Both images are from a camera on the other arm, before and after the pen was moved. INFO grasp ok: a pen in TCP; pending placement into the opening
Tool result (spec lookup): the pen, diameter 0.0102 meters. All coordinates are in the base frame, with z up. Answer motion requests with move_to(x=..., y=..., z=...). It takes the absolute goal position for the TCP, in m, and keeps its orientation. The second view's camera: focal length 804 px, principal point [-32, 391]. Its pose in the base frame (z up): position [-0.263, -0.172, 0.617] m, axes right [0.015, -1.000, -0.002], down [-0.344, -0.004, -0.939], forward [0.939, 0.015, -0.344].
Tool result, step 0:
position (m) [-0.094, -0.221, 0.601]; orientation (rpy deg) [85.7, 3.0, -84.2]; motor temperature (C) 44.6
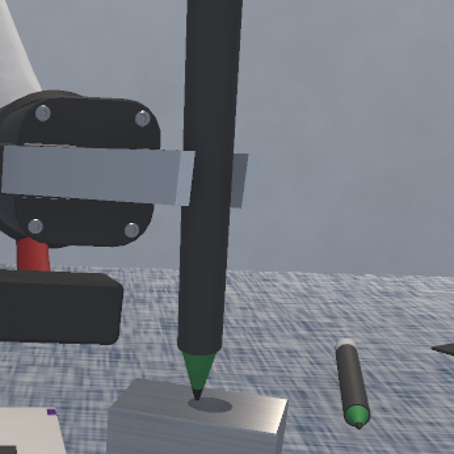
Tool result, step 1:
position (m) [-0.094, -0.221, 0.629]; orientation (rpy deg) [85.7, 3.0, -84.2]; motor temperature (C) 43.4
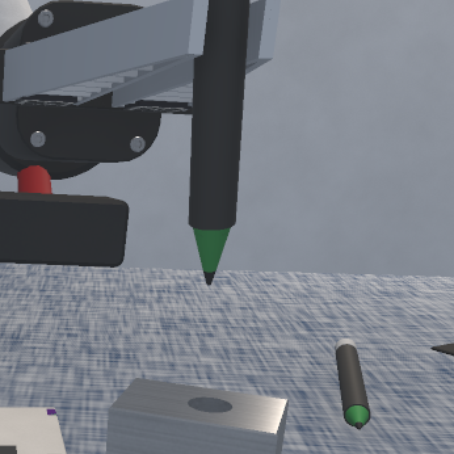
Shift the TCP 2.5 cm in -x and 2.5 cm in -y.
move_to(x=-0.119, y=-0.246, z=0.629)
